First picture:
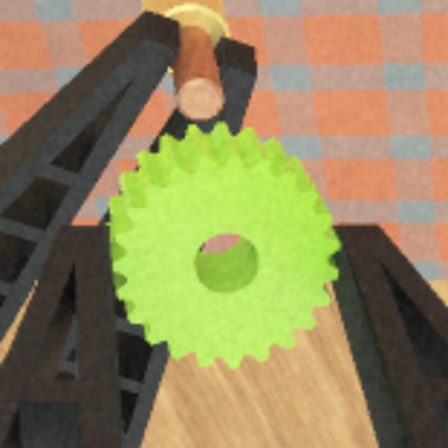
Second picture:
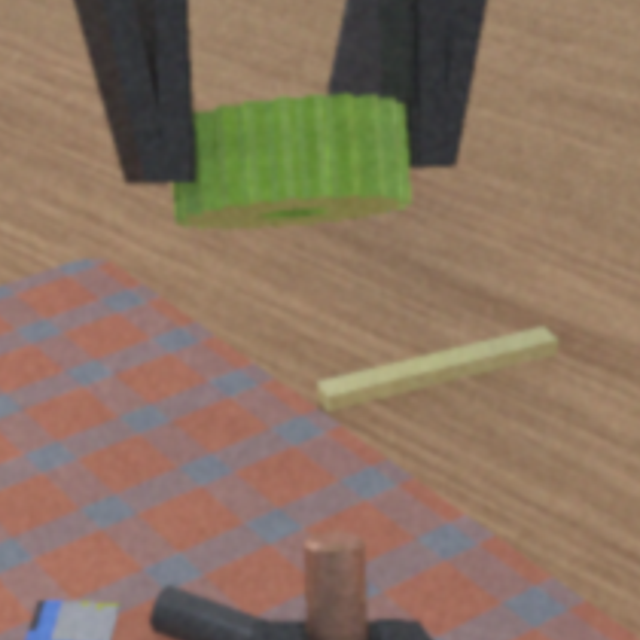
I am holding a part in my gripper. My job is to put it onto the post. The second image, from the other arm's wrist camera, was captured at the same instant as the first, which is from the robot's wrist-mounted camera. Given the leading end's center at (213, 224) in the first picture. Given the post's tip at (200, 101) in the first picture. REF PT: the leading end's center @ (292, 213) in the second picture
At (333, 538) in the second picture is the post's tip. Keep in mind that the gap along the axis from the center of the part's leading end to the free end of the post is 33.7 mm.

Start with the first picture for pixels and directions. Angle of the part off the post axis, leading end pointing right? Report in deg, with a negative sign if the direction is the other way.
-4

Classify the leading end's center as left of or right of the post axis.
Left

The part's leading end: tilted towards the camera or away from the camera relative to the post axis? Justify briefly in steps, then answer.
If it were straight, the part would be seen about 34° from end-on
It's seen about 25° from end-on
Its rear end leans 34 - 25 = 9° towards the camera, so its leading end points away from the camera
Answer: Away

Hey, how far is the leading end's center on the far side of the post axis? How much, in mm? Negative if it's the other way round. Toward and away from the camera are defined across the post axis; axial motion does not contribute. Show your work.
The first picture: leading end at (213, 224), post at (200, 101)
The second picture: leading end at (292, 213), post at (333, 538)
Let g be the gap along the axis, d the offset away from the first picture's camera, and s the offset to the right in the first picture
s ≈ -1.1 mm
In the first picture it looks 13.8 mm out along the axis: 0.49 g + 0.87 d = 13.8
In the second picture it looks 33.1 mm out along the axis: 0.97 g - 0.19 d + 0.15 s = 33.1
Solving: g = 33.7 mm, d = -3.1 mm
Answer: -3.1
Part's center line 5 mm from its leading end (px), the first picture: (220, 243)
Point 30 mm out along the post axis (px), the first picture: (224, 227)
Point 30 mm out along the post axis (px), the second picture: (321, 249)
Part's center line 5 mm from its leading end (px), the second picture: (289, 165)
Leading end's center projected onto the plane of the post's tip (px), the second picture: (306, 534)
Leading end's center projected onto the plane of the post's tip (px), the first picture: (188, 83)

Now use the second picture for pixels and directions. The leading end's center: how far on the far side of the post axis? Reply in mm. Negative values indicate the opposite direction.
+1.8

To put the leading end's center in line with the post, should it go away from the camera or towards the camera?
Towards
